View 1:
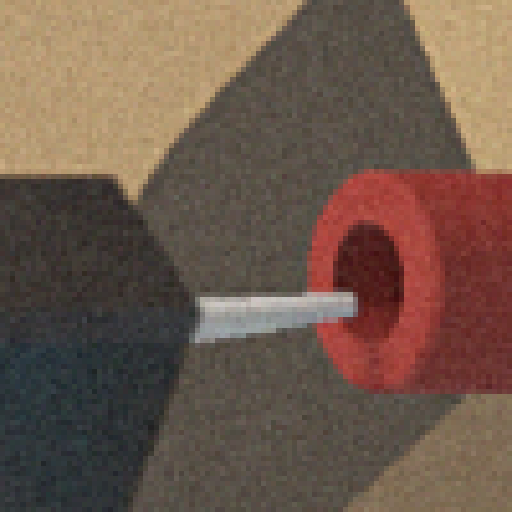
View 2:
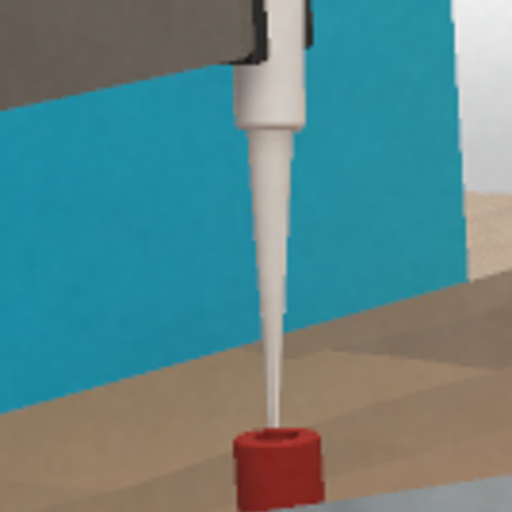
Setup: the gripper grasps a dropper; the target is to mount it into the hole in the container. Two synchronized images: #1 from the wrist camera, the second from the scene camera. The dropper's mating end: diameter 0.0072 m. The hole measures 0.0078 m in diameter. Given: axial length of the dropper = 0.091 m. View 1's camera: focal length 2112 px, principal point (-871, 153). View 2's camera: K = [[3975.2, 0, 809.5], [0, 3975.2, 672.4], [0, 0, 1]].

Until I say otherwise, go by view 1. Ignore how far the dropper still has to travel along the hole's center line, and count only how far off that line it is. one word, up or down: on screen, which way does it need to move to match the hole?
up
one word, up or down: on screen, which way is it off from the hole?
down
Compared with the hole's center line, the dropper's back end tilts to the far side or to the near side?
Far side
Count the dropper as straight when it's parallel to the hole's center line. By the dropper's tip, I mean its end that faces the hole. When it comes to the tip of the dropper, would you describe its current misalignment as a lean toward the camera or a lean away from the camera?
Toward
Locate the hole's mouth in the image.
(367, 282)
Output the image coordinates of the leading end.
(350, 304)
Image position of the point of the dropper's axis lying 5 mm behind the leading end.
(267, 313)
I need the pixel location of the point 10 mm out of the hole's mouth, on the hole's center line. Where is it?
(208, 282)
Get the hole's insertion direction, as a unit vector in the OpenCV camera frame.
[1.00, 0.00, 0.00]
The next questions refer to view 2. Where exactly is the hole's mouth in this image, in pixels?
(276, 436)
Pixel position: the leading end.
(273, 427)
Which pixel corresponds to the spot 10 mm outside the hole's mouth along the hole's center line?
(272, 374)
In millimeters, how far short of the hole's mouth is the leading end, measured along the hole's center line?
1 mm
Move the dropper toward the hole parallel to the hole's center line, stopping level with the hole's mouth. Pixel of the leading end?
(274, 434)
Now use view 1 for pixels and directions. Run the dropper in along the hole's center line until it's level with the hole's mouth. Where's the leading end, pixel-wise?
(368, 304)
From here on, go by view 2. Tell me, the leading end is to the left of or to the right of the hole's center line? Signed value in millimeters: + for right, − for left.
0
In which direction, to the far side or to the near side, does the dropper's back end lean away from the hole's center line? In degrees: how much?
Far side, 8°
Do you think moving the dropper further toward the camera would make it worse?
No
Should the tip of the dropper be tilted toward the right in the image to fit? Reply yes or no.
yes
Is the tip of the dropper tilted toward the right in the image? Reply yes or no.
no
